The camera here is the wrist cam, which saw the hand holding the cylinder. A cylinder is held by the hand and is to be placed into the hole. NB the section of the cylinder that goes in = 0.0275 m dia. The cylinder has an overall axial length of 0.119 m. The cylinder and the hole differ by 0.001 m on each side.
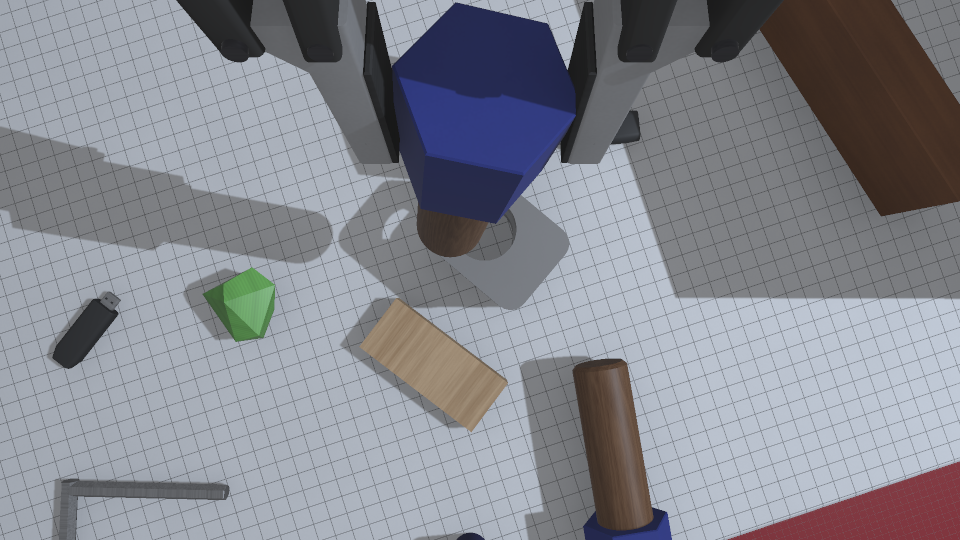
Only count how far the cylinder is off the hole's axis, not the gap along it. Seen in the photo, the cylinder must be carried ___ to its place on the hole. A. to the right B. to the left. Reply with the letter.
A
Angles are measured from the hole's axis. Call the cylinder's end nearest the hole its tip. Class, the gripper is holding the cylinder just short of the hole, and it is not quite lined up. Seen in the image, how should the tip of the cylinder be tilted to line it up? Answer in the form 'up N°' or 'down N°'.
up 8.3°
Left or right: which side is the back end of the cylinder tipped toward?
Right
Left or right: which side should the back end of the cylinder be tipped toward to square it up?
Left
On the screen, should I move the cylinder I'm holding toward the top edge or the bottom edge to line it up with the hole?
top
